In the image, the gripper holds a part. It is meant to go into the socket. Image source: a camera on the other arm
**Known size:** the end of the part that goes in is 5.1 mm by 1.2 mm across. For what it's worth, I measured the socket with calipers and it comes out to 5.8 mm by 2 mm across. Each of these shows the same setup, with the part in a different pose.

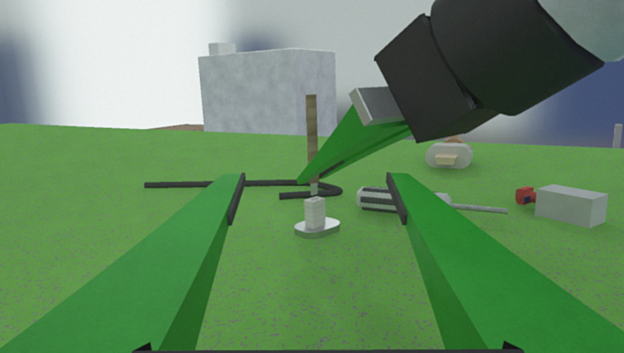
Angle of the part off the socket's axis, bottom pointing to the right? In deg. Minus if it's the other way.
0
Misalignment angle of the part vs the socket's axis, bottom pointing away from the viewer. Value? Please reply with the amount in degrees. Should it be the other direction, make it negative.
0
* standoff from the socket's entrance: 3.2 mm

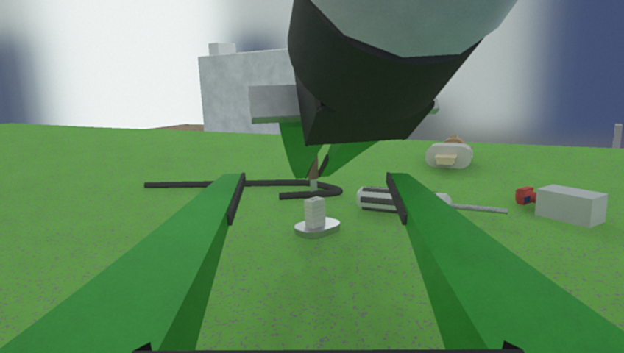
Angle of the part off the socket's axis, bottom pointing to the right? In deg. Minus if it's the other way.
0
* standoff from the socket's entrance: 5.8 mm

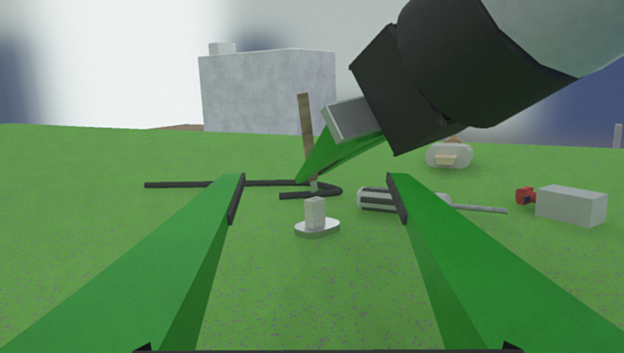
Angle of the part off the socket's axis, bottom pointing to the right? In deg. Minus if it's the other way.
+5
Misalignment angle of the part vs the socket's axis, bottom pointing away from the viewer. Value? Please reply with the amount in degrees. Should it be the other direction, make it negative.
+6
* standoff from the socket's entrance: 4.9 mm

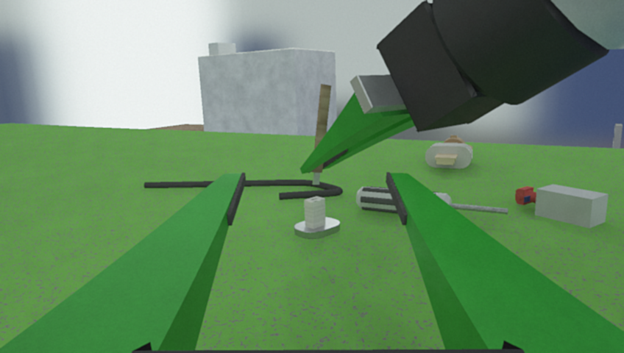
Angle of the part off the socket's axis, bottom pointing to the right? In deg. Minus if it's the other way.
-8
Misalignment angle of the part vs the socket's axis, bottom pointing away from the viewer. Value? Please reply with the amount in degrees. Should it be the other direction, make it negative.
-6
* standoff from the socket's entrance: 9.9 mm

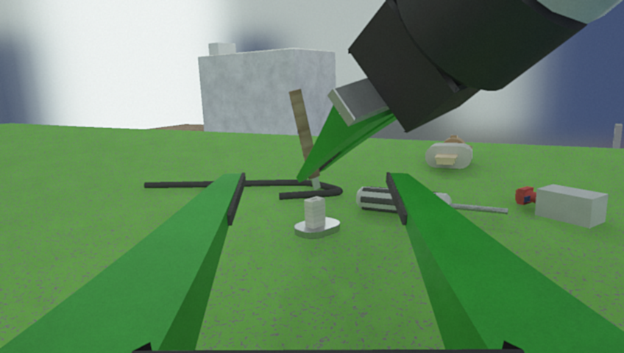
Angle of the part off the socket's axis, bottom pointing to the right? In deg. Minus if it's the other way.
+10
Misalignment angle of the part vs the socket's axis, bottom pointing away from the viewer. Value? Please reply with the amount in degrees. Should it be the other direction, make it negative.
+4
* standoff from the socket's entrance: 7.7 mm

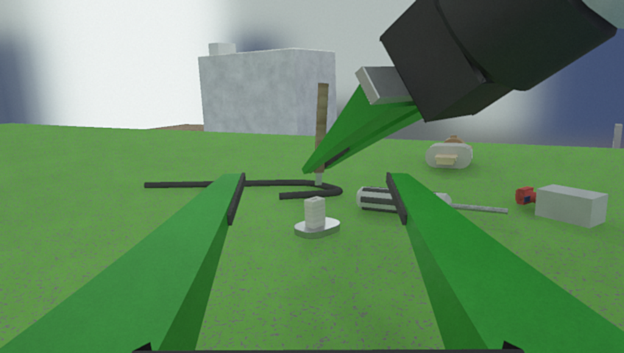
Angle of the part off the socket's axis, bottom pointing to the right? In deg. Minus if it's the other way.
-5
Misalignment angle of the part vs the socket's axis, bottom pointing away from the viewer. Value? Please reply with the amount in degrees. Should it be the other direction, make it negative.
-4
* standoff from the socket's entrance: 10.5 mm

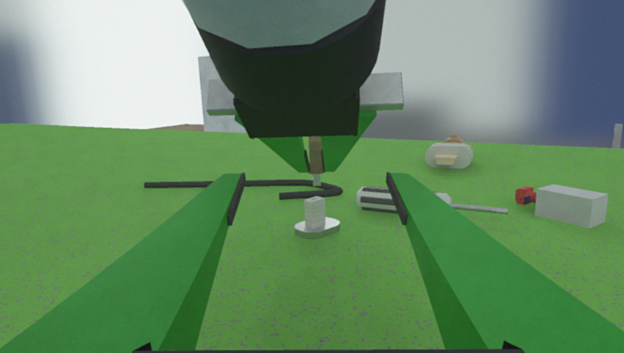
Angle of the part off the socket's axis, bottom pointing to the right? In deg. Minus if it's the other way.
0
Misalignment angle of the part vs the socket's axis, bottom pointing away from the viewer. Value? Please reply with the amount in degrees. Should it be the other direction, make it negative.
0
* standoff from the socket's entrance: 9.5 mm

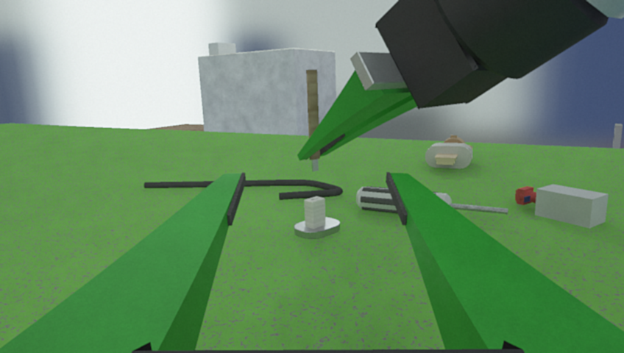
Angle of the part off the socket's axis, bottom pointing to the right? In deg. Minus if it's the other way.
0
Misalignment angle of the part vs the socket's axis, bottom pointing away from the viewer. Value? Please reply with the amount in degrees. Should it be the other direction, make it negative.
0
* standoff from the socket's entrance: 18.9 mm
